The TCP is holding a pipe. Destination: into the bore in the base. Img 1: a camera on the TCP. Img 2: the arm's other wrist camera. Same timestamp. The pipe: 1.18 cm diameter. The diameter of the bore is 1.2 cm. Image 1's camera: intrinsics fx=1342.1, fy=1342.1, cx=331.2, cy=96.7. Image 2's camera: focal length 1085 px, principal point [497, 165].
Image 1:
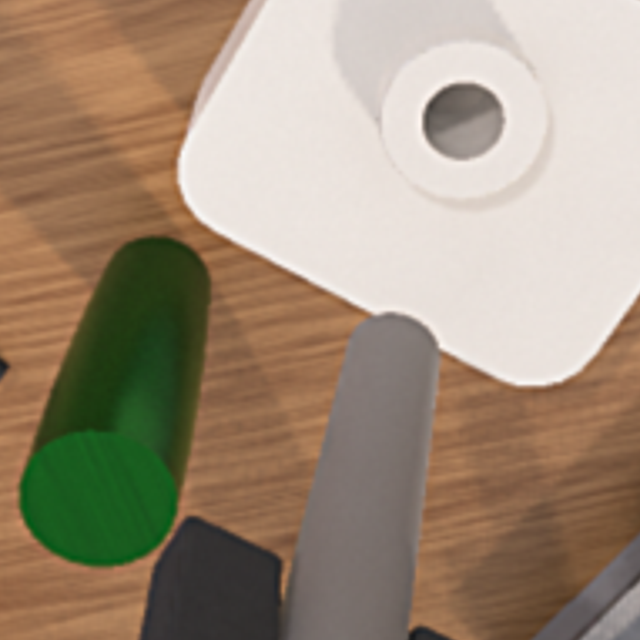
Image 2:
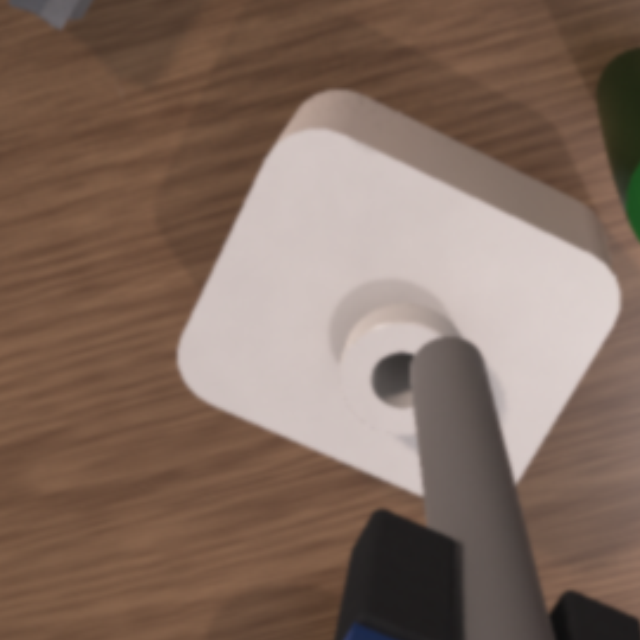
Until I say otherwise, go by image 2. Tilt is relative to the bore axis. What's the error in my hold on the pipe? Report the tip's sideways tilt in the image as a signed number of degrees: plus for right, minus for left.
-8°
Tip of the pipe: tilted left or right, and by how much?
Left by 8°
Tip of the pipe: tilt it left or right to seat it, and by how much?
Right by 8°
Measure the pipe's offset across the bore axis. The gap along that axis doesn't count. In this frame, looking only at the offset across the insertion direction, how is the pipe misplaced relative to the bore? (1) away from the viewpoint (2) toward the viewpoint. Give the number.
2
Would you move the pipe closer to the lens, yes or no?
No
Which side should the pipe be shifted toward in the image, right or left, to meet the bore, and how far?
Left, 7.3 mm
